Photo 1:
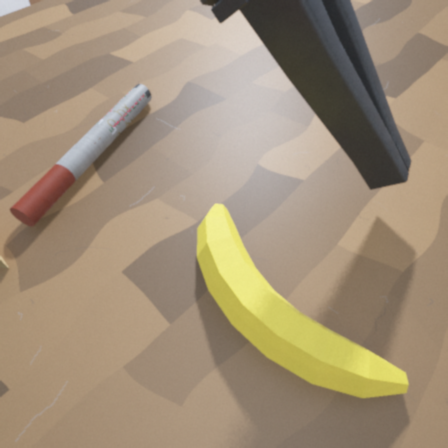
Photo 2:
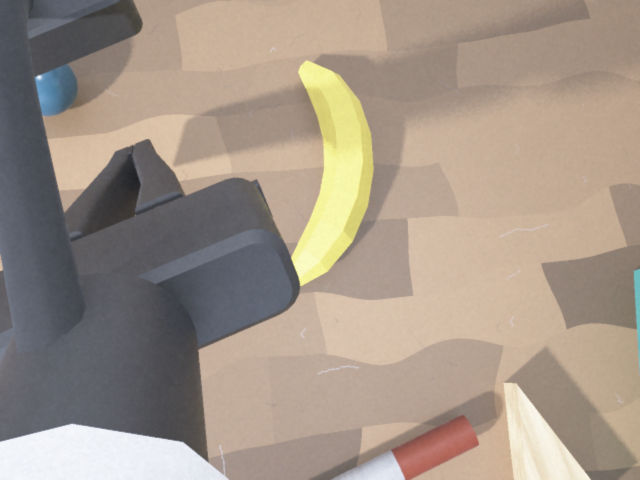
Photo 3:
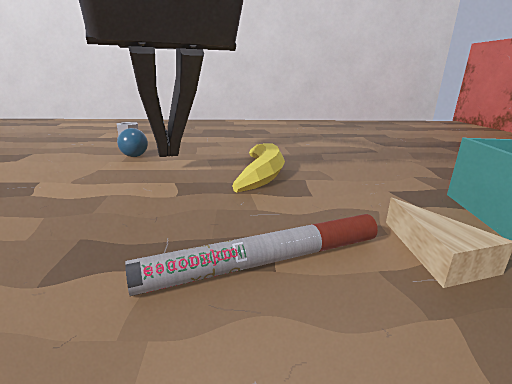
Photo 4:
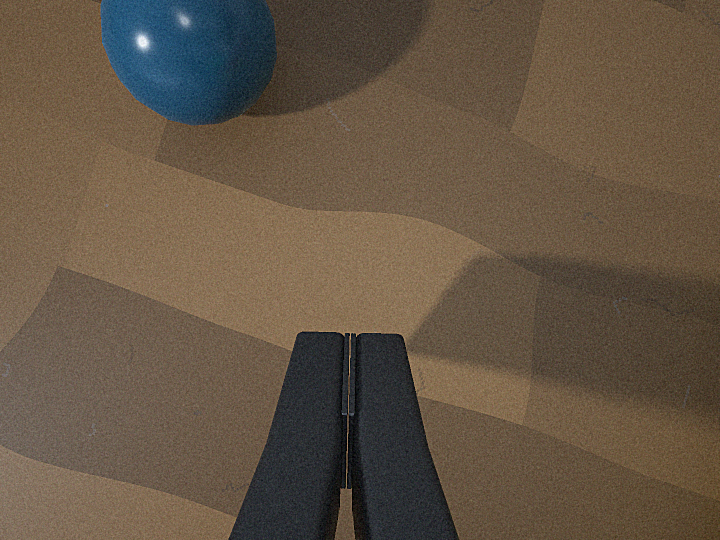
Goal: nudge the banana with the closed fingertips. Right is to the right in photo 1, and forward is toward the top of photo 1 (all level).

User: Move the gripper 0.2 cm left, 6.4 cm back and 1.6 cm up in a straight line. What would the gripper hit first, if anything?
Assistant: Nothing
